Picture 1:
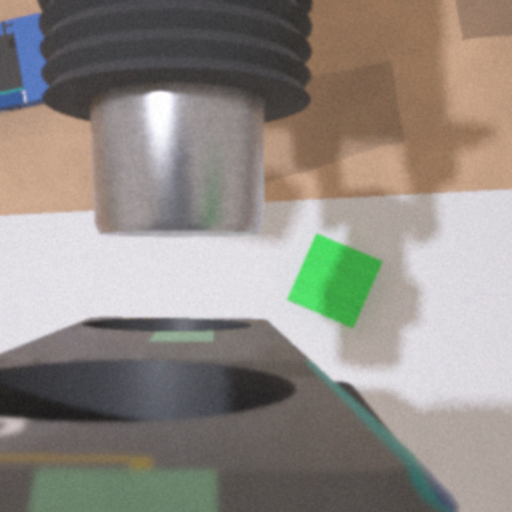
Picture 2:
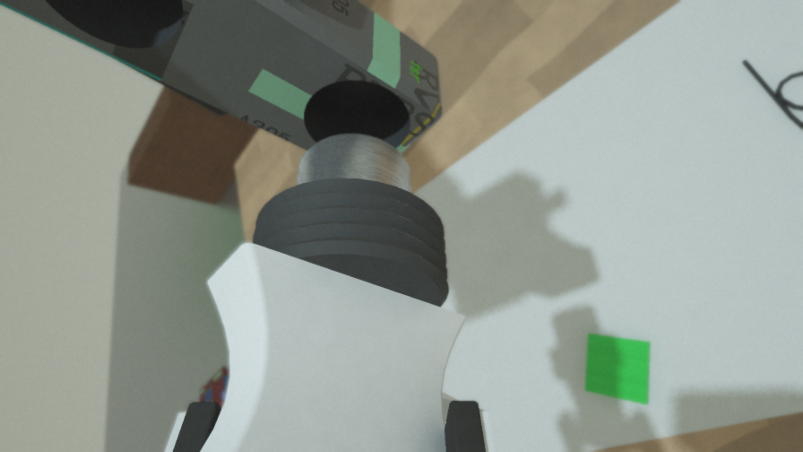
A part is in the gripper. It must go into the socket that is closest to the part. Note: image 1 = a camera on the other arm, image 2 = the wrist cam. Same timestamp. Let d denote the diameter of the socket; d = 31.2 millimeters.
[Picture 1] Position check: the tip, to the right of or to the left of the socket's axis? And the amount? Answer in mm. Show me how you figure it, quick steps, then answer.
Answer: Tip at [179, 234], socket at [167, 324]
Gap along the axis ≈ 16.2 mm
Pushed straight in, it lands at [179, 323]
Its miss has a component of 11.8 px to the right
Scale that way ≈ 5.41 px/mm
Offset = 11.8 / 5.41 = 2.2 mm
Answer: right, 2.2 mm
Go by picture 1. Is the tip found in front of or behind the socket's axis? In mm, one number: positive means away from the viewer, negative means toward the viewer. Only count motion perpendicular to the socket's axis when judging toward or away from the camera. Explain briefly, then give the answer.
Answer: Picture 1: tip at [179, 234], socket at [167, 324]
Picture 2: tip at [355, 171], socket at [357, 123]
Let g be the gap along the axis, d the offset away from picture 1's camera, and s the offset to the right in picture 1
s ≈ 2.2 mm
In picture 1 it looks 16.2 mm out along the axis: 1.0 g + 0.08 d = 16.2
In picture 2 it looks 0.2 mm across the axis (right is positive): 0.88 d - 0.47 s = 0.2
Solving: g = 16.1 mm, d = 1.4 mm
Answer: 1.4
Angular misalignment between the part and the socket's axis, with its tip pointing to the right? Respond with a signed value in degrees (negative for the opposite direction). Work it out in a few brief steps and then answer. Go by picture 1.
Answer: Tip at [179, 234]
30 mm back along its center line: [177, 57]
If it were straight, that would be at [180, 58]
The difference has a component of 3.1 px to the left
At about 5.74 px/mm, that's 3.1 / 5.74 = 0.5 mm
Its back end leans asin(0.5 / 30) = 1° that way, so its tip points to the right
Answer: 1
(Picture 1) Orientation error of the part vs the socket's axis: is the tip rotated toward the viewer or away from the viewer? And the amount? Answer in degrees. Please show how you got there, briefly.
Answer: If it were straight, the part would be seen about 93° from end-on
It's seen about 92° from end-on
Its back end leans 93 - 92 = 1° toward the viewer, so its tip points away from the viewer
Answer: away, 1°
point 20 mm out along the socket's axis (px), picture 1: [167, 211]
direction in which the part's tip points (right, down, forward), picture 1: [0.00, 0.98, 0.18]
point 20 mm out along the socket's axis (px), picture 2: [354, 176]
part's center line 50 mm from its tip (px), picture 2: [345, 346]
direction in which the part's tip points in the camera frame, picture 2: [-0.01, -0.82, 0.57]
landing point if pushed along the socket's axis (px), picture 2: [357, 129]
